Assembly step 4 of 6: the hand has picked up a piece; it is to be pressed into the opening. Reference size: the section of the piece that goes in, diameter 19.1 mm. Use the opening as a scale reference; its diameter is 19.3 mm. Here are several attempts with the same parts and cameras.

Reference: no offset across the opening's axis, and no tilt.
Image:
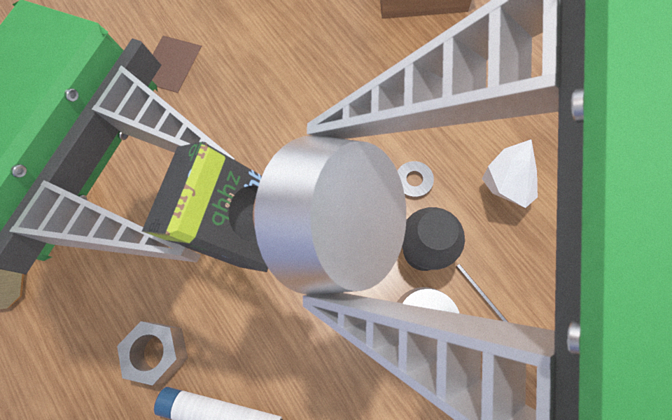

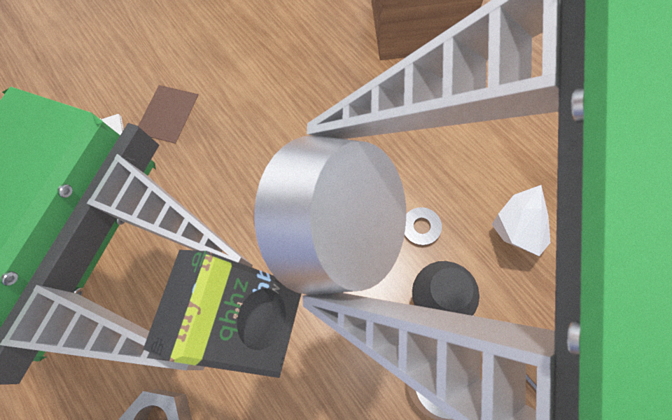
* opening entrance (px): (262, 318)
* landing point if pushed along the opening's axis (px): (270, 214)
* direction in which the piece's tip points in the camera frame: [-0.73, -0.01, 0.68]

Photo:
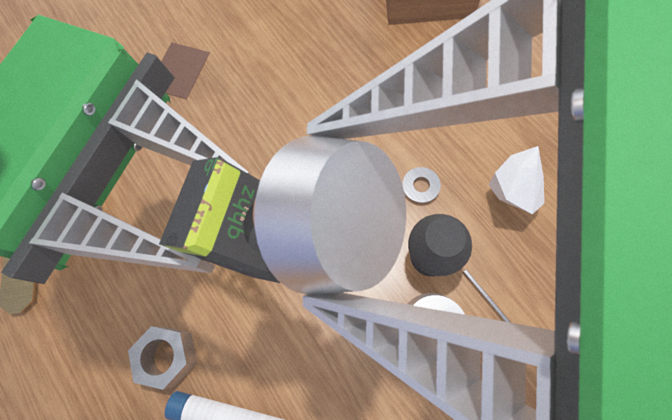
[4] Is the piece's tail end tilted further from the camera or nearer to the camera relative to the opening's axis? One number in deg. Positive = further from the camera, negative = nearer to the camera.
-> 1
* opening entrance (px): (266, 226)
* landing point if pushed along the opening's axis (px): (254, 213)
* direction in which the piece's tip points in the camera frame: [-0.73, -0.01, 0.68]

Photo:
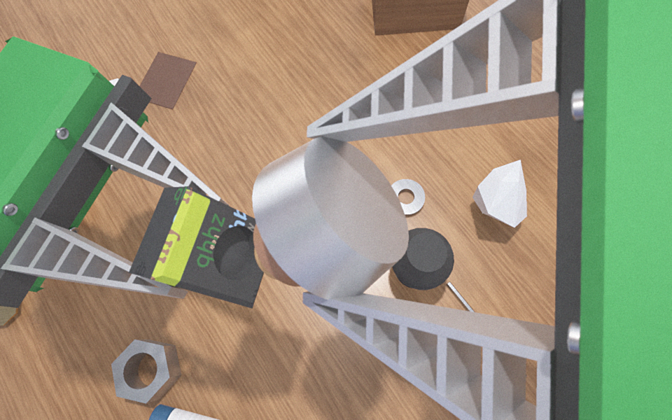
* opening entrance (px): (237, 252)
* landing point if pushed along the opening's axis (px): (237, 252)
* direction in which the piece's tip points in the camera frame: [-0.68, 0.49, 0.55]

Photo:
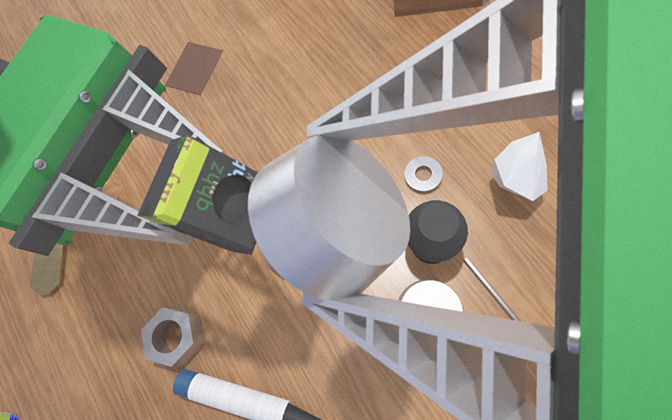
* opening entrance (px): (236, 200)
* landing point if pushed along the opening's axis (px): (237, 247)
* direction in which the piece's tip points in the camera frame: [-0.60, 0.46, 0.65]

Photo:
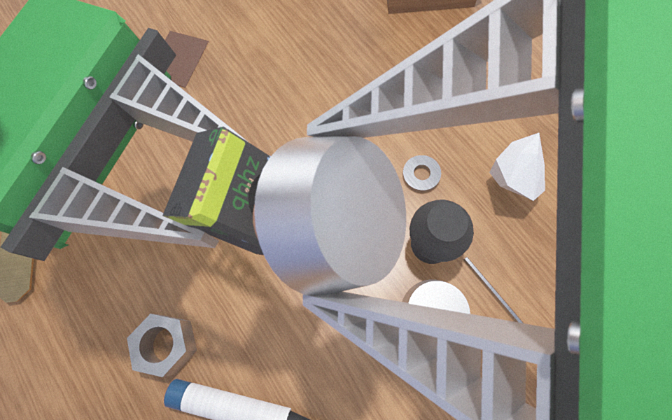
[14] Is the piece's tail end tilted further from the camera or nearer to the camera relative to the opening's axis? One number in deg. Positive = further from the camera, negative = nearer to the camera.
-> 0
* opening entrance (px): (271, 198)
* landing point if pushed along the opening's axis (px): (258, 220)
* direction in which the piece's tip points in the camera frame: [-0.73, 0.09, 0.68]

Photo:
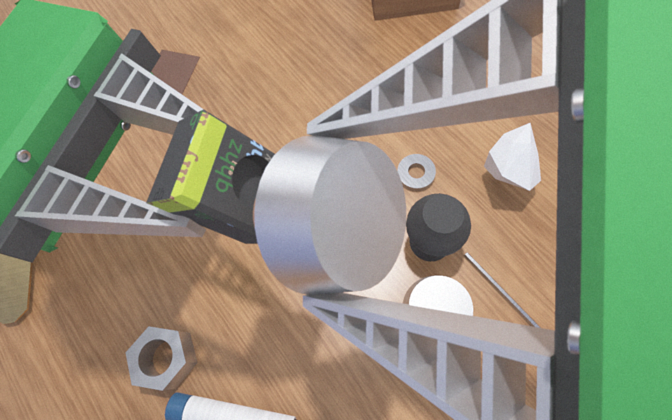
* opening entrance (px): (256, 182)
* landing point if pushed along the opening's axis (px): (255, 215)
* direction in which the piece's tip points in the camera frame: [-0.73, -0.01, 0.68]

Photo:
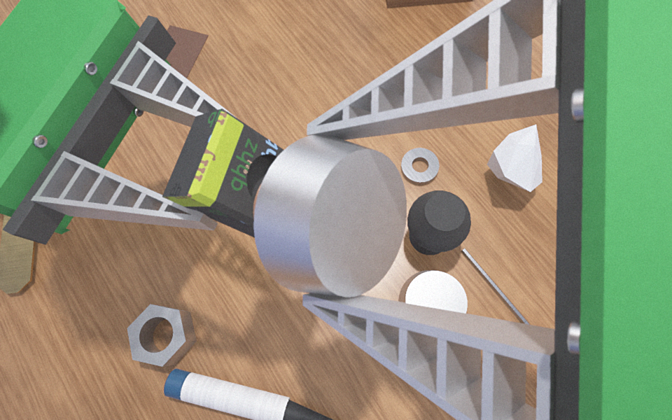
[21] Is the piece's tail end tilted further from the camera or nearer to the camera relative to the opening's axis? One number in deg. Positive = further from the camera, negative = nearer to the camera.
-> -1
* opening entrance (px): (269, 181)
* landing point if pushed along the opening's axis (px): (255, 204)
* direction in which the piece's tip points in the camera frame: [-0.72, -0.14, 0.68]
